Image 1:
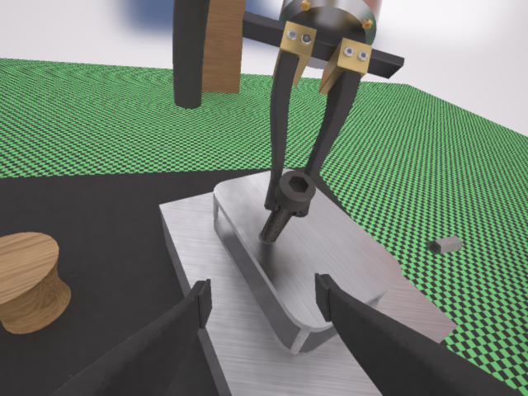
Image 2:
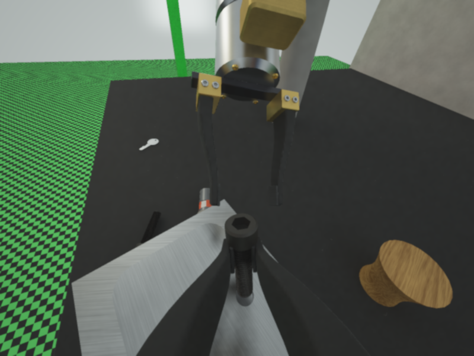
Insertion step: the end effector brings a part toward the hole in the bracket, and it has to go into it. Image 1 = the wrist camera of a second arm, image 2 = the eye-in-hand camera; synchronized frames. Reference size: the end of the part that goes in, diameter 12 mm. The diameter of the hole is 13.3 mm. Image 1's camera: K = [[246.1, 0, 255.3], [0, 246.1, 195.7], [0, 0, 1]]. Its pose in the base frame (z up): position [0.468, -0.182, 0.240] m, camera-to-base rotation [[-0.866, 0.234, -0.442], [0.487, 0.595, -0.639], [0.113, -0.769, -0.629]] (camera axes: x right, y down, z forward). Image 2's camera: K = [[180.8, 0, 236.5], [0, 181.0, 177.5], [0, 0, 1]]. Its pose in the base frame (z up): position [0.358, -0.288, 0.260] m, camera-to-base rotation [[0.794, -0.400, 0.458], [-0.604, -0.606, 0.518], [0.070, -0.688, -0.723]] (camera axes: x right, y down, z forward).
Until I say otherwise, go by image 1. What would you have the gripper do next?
Swing the part's upper end 7.9 degrees left and 16.9 degrees away from the camera, pivoting on its tip. Shift the part 0.6 mm left and 2.7 mm away from the camera. Then push it straight in.
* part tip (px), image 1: [268, 235]
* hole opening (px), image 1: [267, 237]
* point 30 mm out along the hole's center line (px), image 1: [274, 206]
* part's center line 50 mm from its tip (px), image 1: [290, 199]
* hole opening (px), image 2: [244, 295]
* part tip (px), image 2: [244, 289]
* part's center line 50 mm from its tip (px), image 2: [242, 240]
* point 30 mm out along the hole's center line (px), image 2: [249, 284]
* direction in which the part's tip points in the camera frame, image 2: [0.05, 0.87, 0.49]
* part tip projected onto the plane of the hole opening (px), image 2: [244, 291]
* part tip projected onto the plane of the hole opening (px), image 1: [267, 240]

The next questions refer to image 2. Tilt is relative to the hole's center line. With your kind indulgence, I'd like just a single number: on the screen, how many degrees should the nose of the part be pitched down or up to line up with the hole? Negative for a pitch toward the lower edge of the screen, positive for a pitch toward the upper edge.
+17.2°

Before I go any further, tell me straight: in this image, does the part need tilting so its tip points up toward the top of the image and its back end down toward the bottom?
Yes
